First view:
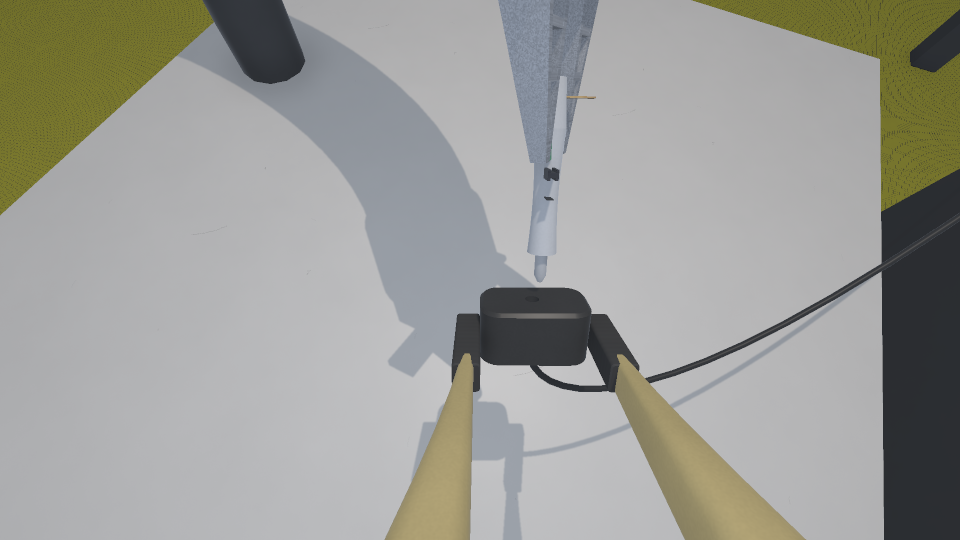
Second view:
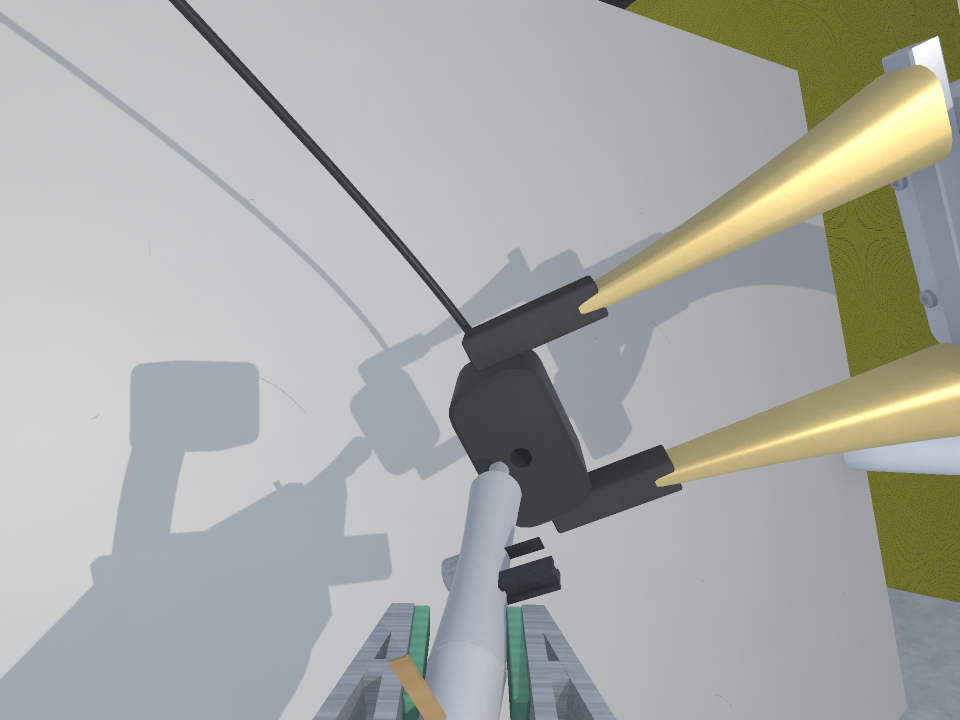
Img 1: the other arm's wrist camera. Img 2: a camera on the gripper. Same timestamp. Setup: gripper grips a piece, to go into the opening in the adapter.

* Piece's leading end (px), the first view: (539,281)
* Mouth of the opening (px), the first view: (532,299)
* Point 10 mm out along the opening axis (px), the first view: (533,276)
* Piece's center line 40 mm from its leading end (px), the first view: (546,180)
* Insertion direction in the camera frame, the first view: [-0.01, 0.92, 0.38]
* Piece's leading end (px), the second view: (500,465)
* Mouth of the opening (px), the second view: (521,457)
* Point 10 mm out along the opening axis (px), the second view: (521,478)
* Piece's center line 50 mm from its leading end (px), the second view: (473,627)
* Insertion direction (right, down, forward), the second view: [0.05, -0.31, 0.95]
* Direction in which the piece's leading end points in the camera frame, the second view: [0.12, -0.32, 0.94]
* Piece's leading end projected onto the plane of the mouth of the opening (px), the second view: (500,453)
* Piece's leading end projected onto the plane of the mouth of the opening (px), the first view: (538,294)
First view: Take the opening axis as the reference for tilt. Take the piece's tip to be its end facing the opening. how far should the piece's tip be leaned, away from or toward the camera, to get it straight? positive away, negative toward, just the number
+4°
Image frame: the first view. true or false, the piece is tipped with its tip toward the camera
true
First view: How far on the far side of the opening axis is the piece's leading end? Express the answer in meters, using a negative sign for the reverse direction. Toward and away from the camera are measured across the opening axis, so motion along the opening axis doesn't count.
0.0047
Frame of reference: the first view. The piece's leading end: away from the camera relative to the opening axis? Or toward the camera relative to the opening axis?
Away
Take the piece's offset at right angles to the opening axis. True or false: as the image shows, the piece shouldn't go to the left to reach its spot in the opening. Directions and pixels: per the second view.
True
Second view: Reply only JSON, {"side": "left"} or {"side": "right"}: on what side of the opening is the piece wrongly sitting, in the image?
{"side": "left"}
